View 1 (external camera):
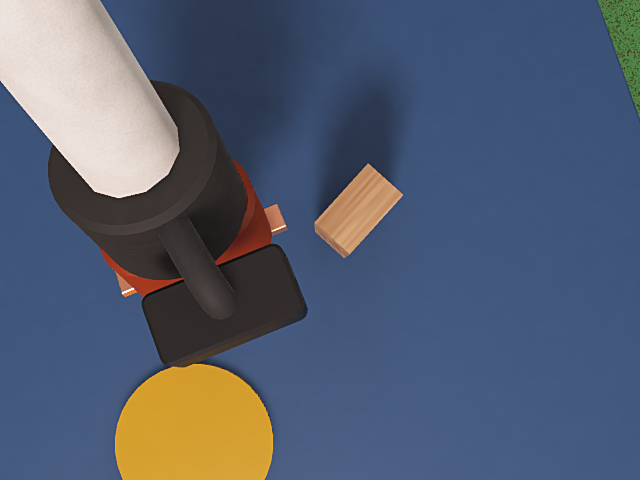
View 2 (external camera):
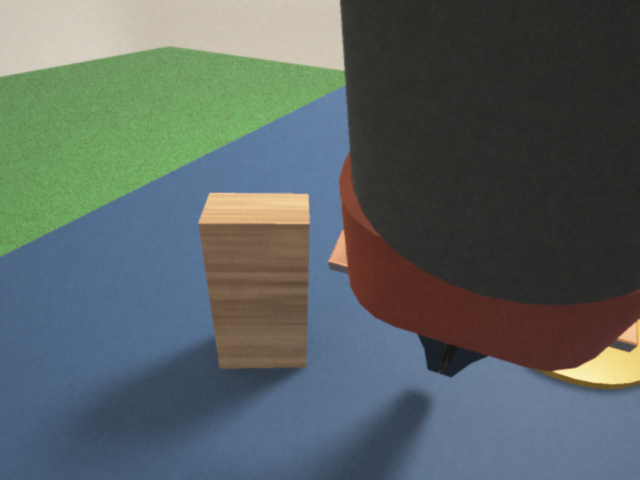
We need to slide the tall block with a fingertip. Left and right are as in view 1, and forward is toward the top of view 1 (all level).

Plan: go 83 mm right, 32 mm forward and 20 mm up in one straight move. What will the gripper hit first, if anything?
The tall block
